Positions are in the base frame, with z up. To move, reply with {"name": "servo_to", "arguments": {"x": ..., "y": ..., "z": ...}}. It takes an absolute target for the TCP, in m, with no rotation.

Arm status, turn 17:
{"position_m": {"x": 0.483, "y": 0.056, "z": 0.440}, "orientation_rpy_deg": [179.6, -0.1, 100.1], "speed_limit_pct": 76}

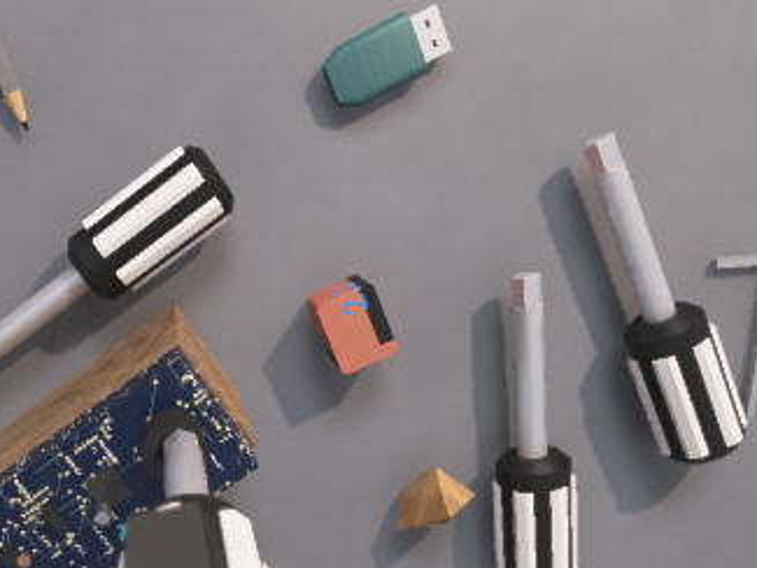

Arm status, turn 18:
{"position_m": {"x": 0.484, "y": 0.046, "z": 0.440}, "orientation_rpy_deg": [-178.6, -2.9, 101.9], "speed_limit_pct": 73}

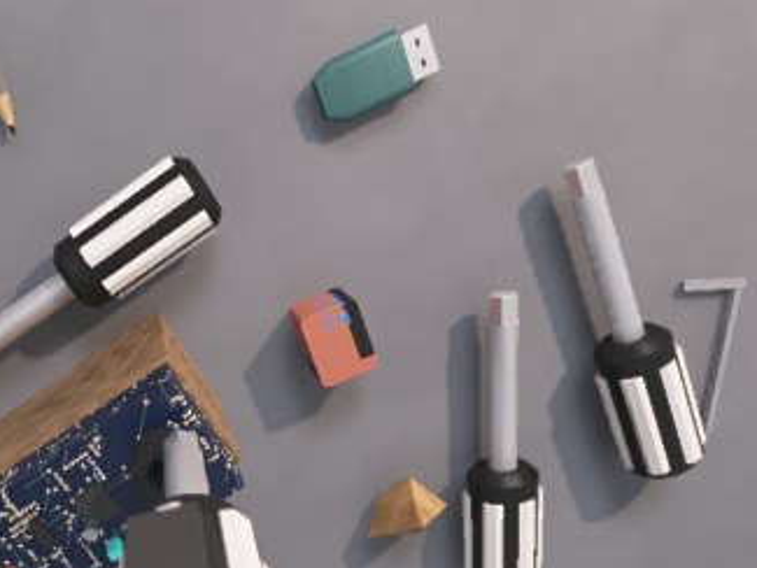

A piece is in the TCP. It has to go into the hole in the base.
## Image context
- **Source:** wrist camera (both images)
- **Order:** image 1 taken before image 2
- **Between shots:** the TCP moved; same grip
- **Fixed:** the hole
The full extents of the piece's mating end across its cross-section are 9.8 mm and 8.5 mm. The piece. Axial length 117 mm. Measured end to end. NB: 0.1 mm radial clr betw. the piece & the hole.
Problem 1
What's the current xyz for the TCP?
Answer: {"x": 0.484, "y": 0.046, "z": 0.440}
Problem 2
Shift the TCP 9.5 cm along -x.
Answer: {"name": "servo_to", "arguments": {"x": 0.389, "y": 0.046, "z": 0.440}}
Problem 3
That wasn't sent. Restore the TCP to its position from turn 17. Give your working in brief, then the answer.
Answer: Now at {"x": 0.484, "y": 0.046, "z": 0.440}
Move by {"x": -0.001, "y": 0.010, "z": 0.000}
x: 0.484 - 0.001 = 0.483
y: 0.046 + 0.010 = 0.056
z: 0.440 + 0.000 = 0.440
Answer: {"name": "servo_to", "arguments": {"x": 0.483, "y": 0.056, "z": 0.440}}
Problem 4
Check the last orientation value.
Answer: [-178.6, -2.9, 101.9]
